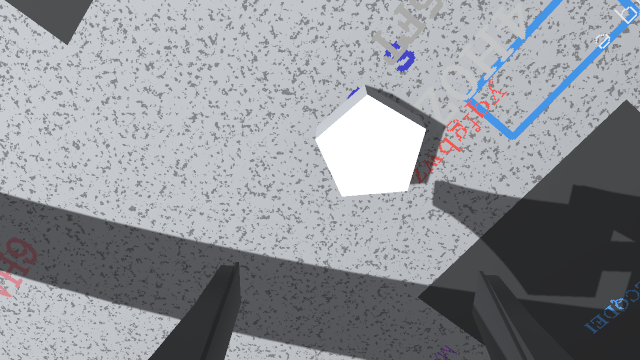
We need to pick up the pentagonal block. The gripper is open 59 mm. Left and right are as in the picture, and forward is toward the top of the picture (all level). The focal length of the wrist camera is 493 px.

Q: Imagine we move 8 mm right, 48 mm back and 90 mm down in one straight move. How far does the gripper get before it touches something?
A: All the way
